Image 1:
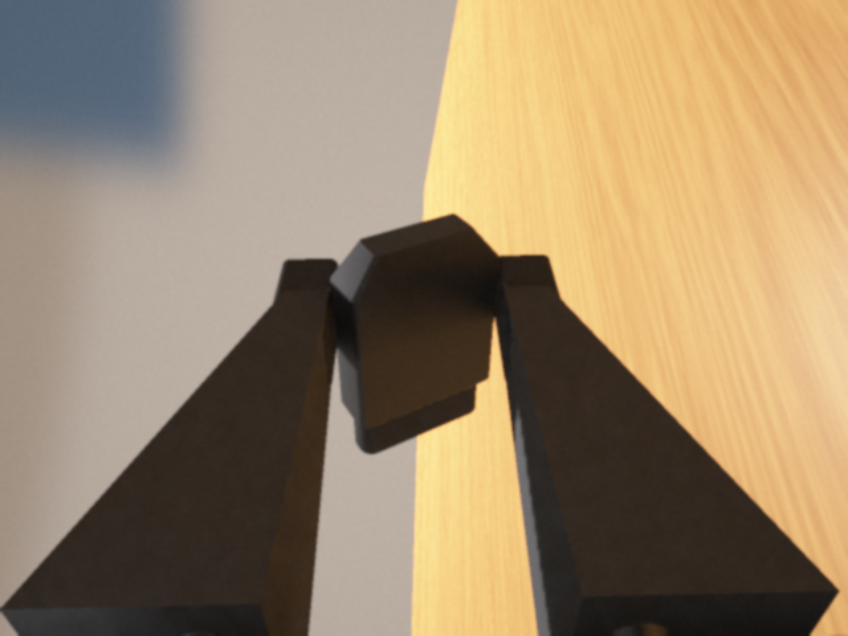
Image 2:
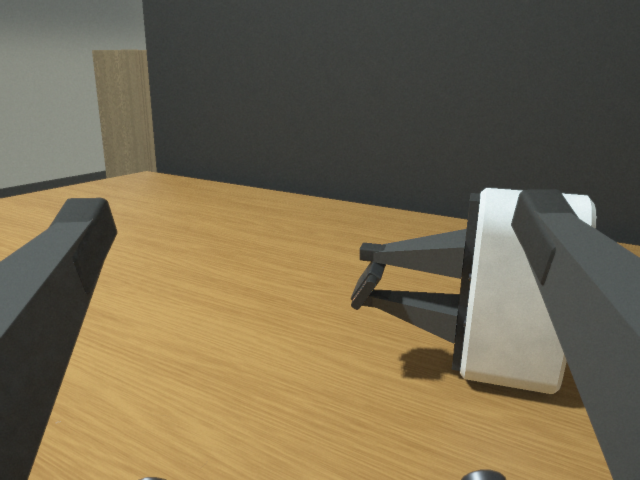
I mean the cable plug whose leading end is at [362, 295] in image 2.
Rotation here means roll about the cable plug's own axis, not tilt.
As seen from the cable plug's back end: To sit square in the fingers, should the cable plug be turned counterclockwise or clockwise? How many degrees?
30° clockwise
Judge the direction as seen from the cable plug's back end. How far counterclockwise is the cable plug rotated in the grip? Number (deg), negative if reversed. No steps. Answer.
30
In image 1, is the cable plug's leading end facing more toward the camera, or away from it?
Away
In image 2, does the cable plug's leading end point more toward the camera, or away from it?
Toward
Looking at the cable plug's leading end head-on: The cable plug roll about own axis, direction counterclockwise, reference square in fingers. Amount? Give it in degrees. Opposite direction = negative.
-30
